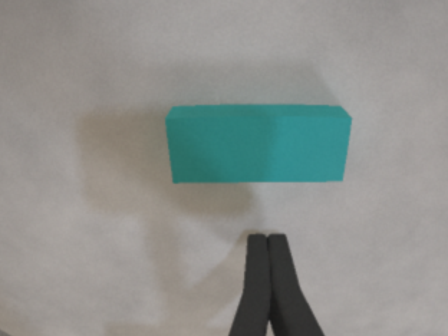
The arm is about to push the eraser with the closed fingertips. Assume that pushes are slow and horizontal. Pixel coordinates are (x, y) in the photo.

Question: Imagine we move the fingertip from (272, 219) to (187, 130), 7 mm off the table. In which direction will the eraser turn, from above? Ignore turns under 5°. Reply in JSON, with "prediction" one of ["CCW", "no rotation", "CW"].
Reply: {"prediction": "CW"}
